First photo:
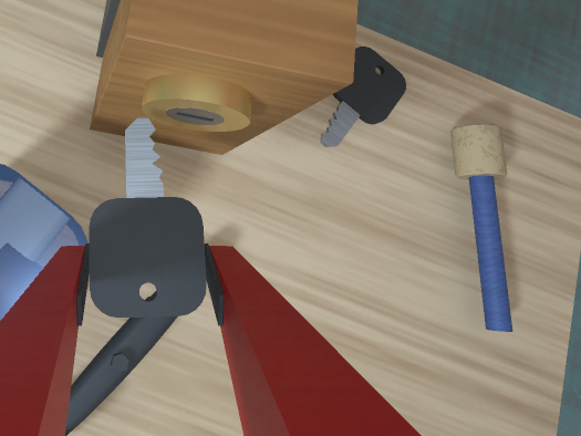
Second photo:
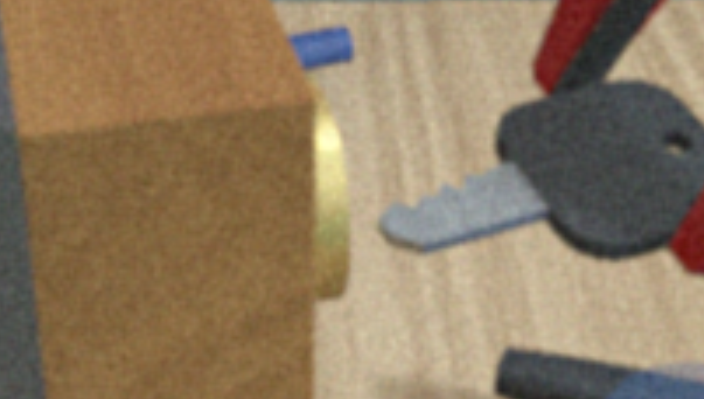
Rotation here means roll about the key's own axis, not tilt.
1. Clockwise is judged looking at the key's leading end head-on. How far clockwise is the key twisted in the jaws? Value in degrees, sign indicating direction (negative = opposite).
0

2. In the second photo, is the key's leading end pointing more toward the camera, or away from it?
toward
